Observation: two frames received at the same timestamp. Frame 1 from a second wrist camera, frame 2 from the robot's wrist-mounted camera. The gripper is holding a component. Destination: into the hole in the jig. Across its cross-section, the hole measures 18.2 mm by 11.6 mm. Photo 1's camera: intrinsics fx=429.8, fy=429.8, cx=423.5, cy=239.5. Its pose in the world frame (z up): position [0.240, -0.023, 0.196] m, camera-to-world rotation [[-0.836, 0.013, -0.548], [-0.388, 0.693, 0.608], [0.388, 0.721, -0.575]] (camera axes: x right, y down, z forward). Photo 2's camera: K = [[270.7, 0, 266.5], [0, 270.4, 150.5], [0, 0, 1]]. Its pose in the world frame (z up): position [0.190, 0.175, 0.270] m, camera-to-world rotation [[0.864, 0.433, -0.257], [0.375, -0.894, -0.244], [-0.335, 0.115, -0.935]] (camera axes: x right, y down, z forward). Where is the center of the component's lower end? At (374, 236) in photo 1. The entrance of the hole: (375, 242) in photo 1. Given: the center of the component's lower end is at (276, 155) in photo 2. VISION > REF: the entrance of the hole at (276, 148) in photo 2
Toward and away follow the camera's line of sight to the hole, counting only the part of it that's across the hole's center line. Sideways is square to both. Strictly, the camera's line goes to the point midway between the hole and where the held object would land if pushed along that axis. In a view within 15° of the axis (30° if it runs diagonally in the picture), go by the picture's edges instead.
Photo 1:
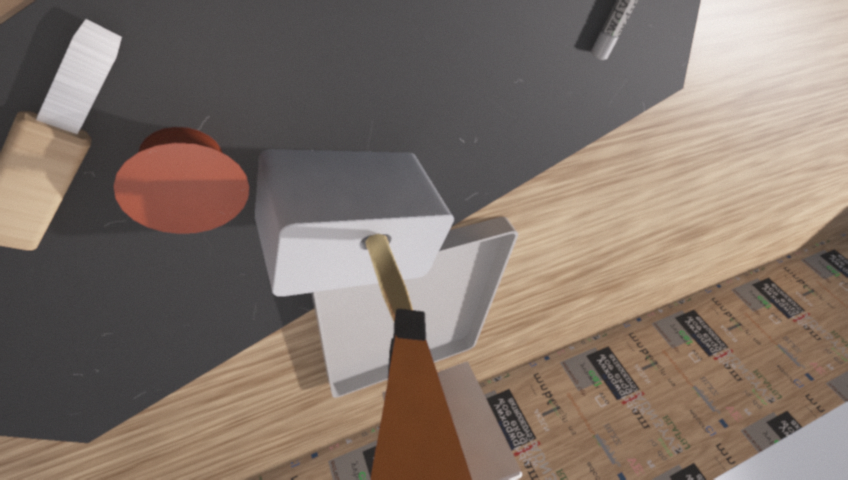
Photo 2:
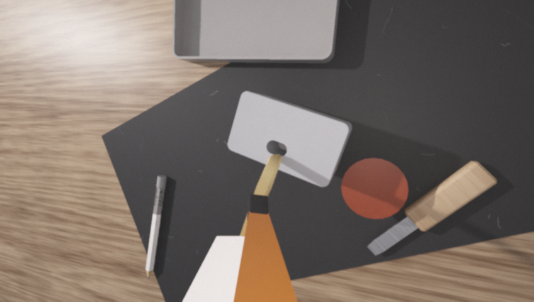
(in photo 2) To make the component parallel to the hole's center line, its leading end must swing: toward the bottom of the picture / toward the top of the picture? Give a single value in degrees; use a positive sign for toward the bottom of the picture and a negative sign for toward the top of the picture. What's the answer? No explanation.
20.1
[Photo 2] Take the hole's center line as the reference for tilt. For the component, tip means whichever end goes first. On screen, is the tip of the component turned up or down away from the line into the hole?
up
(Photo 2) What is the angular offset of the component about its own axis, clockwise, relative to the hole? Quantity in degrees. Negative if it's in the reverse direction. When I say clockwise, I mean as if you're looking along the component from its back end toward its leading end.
-23.9
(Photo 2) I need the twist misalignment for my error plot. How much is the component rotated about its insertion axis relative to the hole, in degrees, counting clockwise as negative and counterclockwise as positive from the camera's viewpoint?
23.9°
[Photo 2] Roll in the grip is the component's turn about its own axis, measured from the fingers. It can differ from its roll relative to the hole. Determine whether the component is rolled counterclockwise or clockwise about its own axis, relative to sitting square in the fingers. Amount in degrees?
counterclockwise, 20.7°
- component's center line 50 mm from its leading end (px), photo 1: (395, 295)
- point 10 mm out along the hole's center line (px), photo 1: (381, 256)
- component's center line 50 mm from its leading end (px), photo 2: (263, 189)
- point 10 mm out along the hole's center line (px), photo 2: (272, 149)
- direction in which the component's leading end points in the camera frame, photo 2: [0.21, -0.44, 0.87]
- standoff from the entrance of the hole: 1 mm
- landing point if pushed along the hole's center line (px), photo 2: (277, 155)
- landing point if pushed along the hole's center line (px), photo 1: (374, 235)
